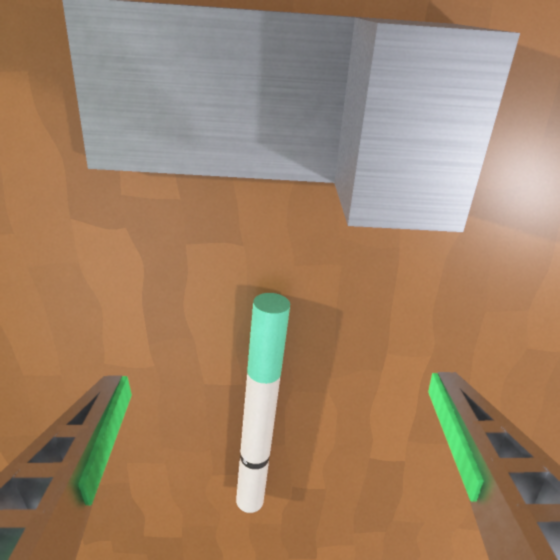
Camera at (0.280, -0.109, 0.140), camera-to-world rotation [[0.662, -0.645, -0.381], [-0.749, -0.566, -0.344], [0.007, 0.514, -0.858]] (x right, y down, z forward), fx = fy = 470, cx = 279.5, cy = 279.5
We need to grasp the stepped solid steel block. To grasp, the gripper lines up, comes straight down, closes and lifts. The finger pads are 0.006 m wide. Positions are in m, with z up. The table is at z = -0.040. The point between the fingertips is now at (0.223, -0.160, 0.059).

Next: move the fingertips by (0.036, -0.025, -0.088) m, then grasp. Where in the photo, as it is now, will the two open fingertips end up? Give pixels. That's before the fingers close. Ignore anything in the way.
(300, 200) and (482, 198)

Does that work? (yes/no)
no

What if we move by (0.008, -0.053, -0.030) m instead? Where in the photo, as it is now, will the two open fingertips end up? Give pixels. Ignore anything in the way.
(313, 386) and (530, 384)

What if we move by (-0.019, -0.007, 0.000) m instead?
(113, 441) and (388, 438)

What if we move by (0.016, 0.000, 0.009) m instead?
(160, 373) and (505, 369)

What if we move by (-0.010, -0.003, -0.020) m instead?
(140, 359) and (389, 357)

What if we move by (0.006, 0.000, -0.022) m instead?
(165, 312) and (425, 310)

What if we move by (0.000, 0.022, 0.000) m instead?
(43, 335) and (365, 332)
